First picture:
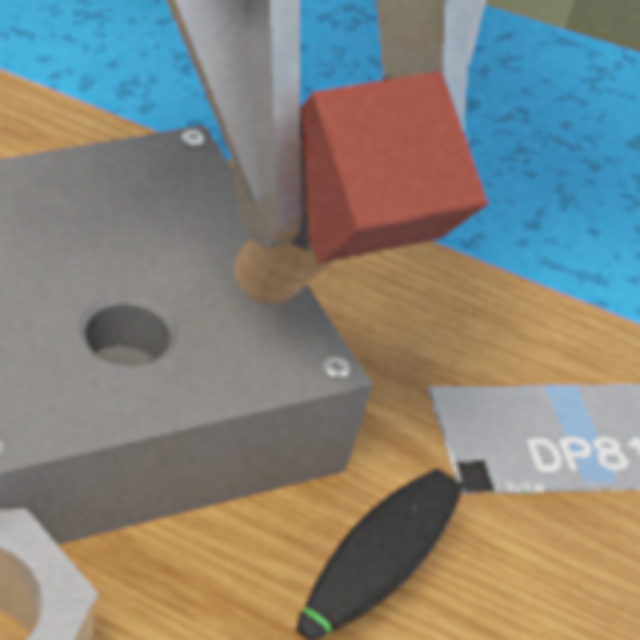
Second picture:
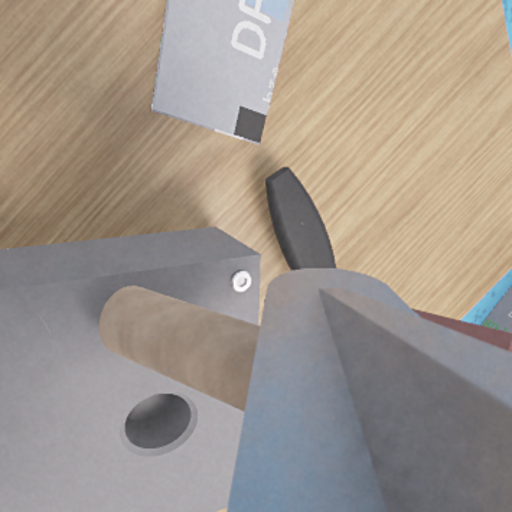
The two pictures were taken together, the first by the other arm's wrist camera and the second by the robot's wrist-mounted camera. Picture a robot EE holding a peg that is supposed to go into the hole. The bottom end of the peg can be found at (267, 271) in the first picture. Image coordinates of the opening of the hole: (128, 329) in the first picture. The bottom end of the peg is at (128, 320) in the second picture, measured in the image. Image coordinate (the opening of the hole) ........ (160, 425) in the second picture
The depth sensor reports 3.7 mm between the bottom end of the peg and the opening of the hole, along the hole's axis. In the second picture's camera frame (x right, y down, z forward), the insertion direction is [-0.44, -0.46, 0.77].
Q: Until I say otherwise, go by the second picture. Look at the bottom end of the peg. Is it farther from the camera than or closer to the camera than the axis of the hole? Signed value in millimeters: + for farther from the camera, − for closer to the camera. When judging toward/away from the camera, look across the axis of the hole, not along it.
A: -32.9
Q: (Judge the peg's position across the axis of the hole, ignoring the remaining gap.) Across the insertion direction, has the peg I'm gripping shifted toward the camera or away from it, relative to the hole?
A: It has shifted toward the camera.
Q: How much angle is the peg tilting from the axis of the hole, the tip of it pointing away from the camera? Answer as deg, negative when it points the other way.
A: -8
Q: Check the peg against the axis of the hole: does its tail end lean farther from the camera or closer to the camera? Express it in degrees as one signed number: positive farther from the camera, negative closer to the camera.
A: 8
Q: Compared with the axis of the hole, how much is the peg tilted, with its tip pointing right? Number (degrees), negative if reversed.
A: -28
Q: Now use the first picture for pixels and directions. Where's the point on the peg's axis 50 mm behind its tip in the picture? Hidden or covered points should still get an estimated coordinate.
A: (363, 183)
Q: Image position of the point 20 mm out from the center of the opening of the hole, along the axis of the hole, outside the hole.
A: (136, 256)
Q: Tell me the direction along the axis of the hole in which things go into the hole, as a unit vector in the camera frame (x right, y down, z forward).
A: [-0.08, 0.70, 0.71]
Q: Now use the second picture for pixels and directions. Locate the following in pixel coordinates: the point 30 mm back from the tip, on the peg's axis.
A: (247, 366)
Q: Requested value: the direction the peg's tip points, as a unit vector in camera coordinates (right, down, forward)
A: [-0.83, -0.29, 0.48]
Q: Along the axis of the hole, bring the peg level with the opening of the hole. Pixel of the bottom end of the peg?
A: (125, 313)
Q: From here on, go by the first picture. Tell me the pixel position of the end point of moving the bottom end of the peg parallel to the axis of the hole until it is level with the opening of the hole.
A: (265, 283)
